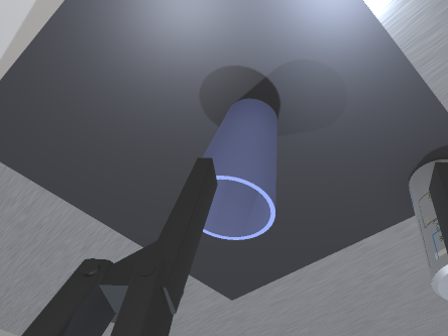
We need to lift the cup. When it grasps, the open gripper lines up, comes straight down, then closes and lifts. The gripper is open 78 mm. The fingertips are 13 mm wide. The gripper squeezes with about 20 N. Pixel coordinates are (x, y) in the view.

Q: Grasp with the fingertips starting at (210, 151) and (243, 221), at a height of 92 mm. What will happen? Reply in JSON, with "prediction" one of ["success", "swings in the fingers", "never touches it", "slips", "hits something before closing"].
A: {"prediction": "success"}
